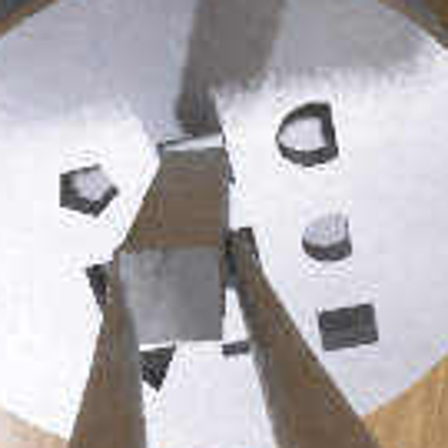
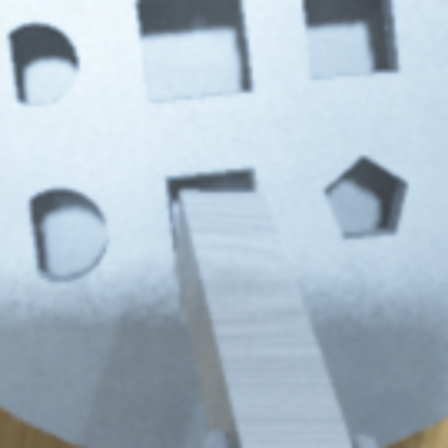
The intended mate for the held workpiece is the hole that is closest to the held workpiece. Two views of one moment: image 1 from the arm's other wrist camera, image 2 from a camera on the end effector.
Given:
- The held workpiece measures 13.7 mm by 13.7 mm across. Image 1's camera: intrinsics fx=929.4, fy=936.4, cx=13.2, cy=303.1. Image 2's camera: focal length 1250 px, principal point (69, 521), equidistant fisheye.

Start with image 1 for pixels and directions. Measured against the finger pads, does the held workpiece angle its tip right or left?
right
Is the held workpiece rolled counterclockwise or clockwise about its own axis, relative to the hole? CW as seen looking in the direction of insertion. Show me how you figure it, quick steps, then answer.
Across its tip, its midline runs from (167, 181) to (229, 176)
Matched to the hole, that would run from (168, 186) to (229, 171)
So it's rolled about 9° clockwise
Answer: clockwise
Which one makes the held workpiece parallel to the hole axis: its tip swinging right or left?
left
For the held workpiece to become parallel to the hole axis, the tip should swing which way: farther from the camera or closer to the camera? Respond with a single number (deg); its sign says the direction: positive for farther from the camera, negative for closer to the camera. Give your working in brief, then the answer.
If it were straight, the held workpiece would be seen about 32° from end-on
It's seen about 11° from end-on
Its rear end leans 32 - 11 = 21° closer to the camera, so its tip points farther from the camera
Answer: -21
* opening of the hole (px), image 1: (196, 164)
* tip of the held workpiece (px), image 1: (198, 179)
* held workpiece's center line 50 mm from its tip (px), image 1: (185, 234)
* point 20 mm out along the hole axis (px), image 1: (201, 212)
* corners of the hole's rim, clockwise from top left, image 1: (159, 146), (219, 130), (232, 181), (174, 195)
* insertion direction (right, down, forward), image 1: [0.10, -0.64, 0.76]
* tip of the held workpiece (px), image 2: (218, 228)
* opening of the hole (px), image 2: (214, 216)
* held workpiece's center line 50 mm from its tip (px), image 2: (270, 417)
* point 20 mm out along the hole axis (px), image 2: (227, 233)
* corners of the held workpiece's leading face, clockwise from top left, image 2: (180, 191), (264, 193), (255, 264), (174, 263)
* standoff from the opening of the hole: 8.1 mm
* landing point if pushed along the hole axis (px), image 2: (213, 221)
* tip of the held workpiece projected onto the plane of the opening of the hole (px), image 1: (196, 160)
